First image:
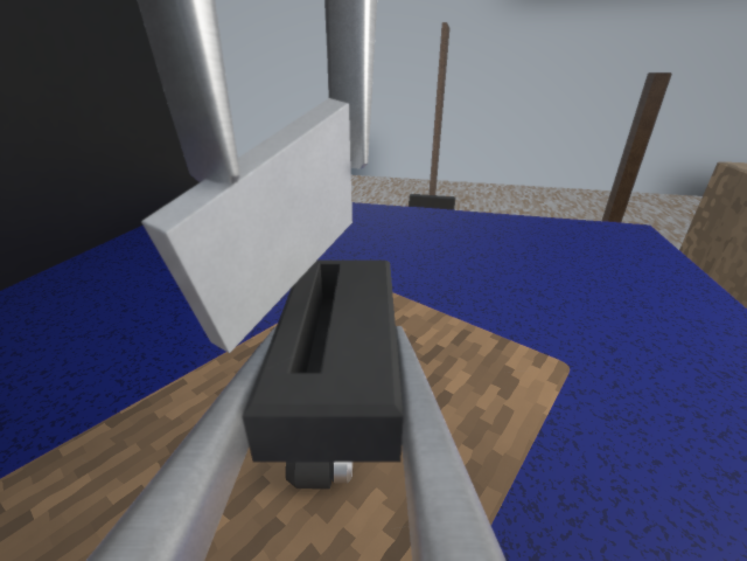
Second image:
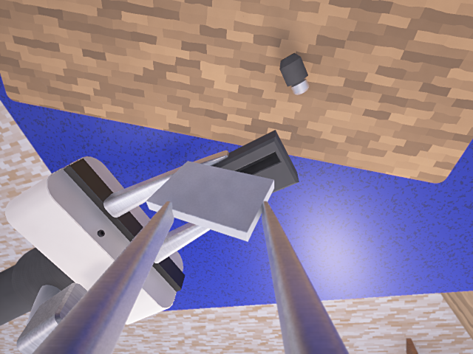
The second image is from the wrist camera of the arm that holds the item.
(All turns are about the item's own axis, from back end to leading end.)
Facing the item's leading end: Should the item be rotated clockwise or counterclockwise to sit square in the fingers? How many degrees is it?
Counterclockwise, 4°
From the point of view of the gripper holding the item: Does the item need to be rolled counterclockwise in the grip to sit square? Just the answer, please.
No
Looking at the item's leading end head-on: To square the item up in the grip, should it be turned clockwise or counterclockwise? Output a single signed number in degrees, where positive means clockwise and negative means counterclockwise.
-4
